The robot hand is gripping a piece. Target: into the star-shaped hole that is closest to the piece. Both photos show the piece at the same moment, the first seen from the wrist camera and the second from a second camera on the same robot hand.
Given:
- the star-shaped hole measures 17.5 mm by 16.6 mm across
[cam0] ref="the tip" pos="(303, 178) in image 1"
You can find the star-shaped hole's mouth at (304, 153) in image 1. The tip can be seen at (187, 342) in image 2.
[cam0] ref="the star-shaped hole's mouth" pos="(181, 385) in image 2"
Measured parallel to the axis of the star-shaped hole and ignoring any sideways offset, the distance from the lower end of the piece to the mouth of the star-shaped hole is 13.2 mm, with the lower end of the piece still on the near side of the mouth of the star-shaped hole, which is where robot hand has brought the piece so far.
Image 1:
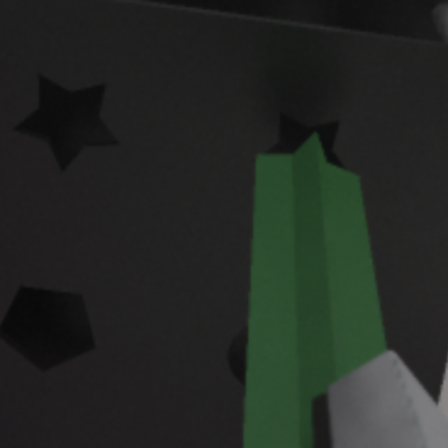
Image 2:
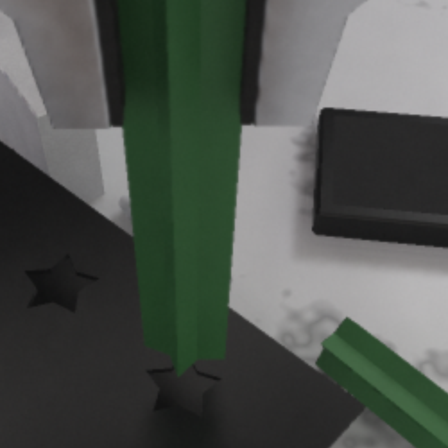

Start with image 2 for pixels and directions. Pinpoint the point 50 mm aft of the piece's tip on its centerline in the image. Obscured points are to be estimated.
(185, 156)
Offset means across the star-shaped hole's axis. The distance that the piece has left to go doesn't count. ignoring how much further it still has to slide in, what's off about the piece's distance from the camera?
it's too far
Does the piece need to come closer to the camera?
Yes.
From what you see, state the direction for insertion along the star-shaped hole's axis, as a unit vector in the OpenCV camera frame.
[0.01, 0.58, 0.81]
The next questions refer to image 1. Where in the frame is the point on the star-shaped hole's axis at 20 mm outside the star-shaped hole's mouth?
(307, 218)
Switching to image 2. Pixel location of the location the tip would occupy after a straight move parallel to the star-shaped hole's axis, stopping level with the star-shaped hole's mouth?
(187, 375)
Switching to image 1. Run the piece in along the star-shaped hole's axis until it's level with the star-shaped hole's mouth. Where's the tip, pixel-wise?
(301, 139)
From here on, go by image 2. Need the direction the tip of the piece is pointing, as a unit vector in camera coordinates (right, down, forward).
[0.01, 0.58, 0.81]
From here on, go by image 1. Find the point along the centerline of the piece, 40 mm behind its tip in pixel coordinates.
(312, 355)
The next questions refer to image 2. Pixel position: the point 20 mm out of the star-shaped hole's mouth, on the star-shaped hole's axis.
(180, 334)
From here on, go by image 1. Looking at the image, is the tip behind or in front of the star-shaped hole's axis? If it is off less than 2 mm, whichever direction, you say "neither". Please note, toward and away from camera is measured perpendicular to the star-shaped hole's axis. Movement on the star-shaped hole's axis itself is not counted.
in front
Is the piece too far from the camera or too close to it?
Too close to the camera, by 2.8 mm.
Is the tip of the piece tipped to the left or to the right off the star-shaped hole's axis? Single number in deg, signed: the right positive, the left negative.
0
